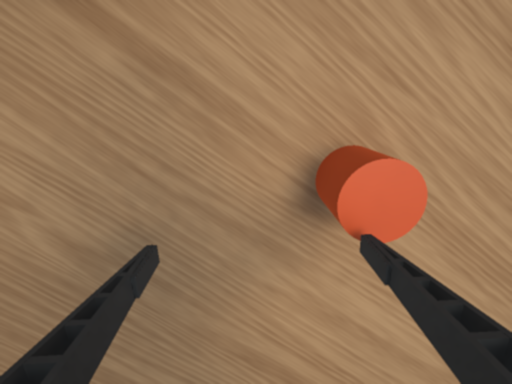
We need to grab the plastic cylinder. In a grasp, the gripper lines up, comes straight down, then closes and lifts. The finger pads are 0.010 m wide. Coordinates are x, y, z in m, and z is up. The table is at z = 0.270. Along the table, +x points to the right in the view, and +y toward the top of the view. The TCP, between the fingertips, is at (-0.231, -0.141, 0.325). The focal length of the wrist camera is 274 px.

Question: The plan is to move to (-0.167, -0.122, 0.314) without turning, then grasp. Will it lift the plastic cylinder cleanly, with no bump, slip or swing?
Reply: Yes

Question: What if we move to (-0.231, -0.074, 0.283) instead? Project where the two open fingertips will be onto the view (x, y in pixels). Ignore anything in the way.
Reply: (168, 117) and (345, 109)

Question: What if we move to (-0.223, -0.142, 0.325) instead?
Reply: (173, 253) and (373, 243)

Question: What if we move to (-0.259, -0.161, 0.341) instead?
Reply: (93, 306) and (309, 295)

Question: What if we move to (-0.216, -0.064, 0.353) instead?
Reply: (153, 94) and (456, 81)
